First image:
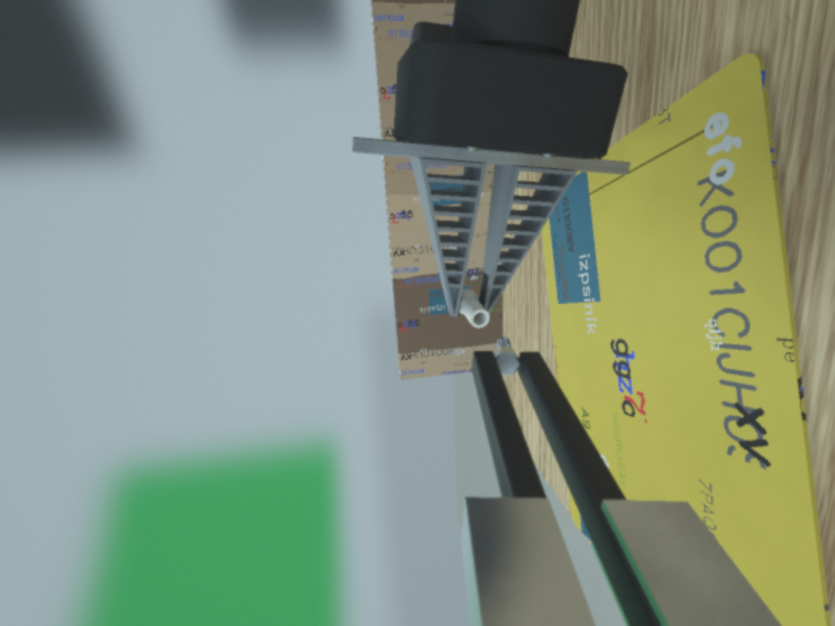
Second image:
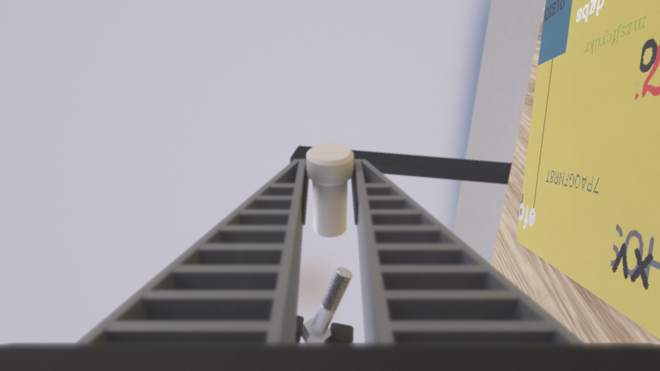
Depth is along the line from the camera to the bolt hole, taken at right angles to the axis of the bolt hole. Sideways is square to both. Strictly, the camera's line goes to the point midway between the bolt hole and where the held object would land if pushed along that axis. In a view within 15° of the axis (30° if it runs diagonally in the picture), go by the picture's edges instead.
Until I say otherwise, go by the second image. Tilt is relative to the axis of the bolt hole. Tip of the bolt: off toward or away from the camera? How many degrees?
Away, 12°
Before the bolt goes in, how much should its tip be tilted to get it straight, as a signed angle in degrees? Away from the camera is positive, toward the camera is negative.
-12°
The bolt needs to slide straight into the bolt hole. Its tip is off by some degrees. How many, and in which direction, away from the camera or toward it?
12 degrees, away from the camera.
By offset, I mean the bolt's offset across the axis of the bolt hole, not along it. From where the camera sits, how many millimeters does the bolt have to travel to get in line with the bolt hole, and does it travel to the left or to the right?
4.8 mm, to the left
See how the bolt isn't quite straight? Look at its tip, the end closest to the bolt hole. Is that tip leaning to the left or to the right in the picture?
Right
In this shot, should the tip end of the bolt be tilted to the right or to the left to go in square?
It should be tilted to the left.
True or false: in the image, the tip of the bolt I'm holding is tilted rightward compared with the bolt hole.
True
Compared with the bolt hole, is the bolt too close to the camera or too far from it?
Too far
